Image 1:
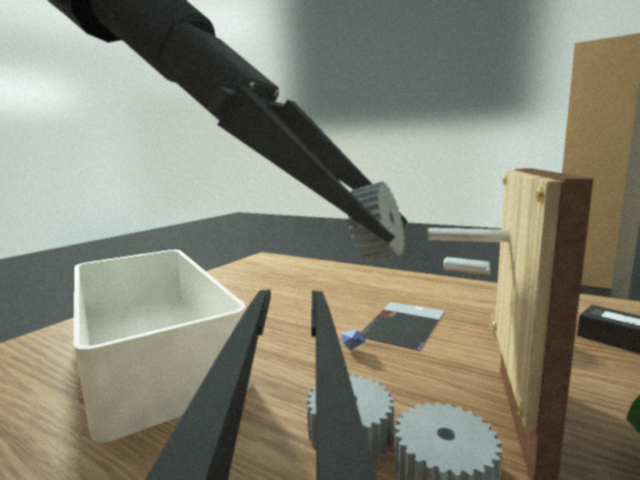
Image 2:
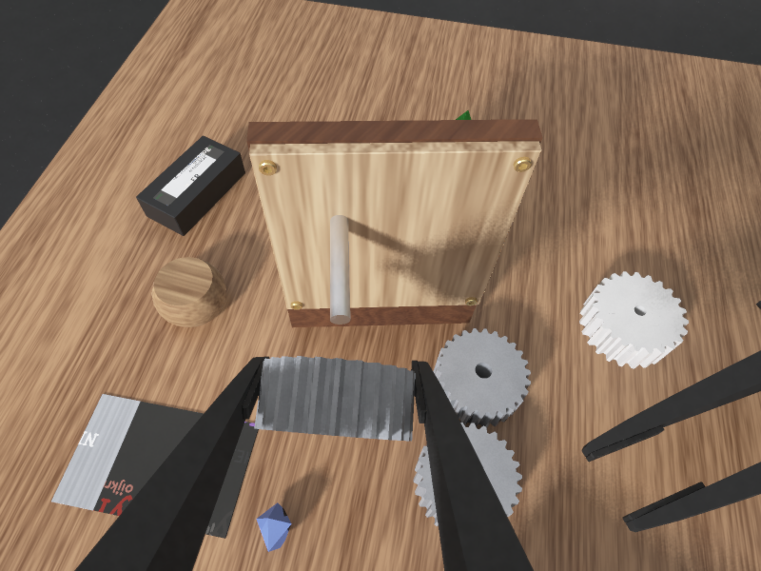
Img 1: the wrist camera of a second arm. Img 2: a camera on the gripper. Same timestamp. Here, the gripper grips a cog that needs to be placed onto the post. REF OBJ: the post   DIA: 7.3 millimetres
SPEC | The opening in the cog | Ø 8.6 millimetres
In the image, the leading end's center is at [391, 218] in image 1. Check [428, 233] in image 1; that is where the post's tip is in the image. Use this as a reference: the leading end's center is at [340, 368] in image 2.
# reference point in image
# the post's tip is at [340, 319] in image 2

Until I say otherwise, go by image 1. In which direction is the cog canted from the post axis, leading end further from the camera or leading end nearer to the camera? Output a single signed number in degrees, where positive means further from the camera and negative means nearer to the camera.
-9
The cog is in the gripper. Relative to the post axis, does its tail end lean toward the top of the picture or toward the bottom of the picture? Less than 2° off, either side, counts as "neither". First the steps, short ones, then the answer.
Leading end at [391, 218]
20 mm back along its center line: [362, 225]
If it were straight, that would be at [360, 217]
The difference has a component of 7.7 px toward the bottom of the picture
At about 1.55 px/mm, that's 7.7 / 1.55 = 5.0 mm
Its tail end leans asin(5.0 / 20) = 14° that way, so its leading end points toward the top of the picture
Final answer: down
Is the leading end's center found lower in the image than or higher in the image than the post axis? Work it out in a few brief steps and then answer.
Leading end at [391, 218], post at [428, 233]
Gap along the axis ≈ 22.3 mm
Pushed straight on, it lands at [428, 218]
Its miss has a component of 15.1 px toward the top of the picture
Scale that way ≈ 1.64 px/mm
Offset = 15.1 / 1.64 = 9.2 mm
Final answer: higher
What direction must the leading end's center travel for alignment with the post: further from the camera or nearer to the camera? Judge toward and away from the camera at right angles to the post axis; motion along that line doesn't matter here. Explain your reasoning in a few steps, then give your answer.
Image 1: leading end at [391, 218], post at [428, 233]
Image 2: leading end at [340, 368], post at [340, 319]
Let g be the gap along the axis, d the offset away from image 1's camera, and s the offset downward in image 1
s ≈ -9.2 mm
In image 1 it looks 22.3 mm out along the axis: 1.0 g - 0.02 d = 22.3
In image 2 it looks -0.2 mm across the axis (right is positive): -0.98 d + 0.21 s = -0.2
Solving: g = 22.3 mm, d = -1.8 mm
Final answer: further
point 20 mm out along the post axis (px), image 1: [395, 233]
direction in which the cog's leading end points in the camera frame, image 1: [0.86, -0.21, -0.46]
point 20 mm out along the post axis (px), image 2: [340, 372]
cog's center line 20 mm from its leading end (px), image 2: [333, 433]
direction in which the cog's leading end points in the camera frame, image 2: [0.08, -0.96, 0.27]
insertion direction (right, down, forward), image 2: [-0.04, -0.85, 0.52]
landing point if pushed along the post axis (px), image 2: [339, 306]
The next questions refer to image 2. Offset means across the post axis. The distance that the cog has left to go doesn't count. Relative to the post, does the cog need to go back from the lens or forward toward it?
Back from the lens, 9.4 mm.
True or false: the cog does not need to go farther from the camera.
False
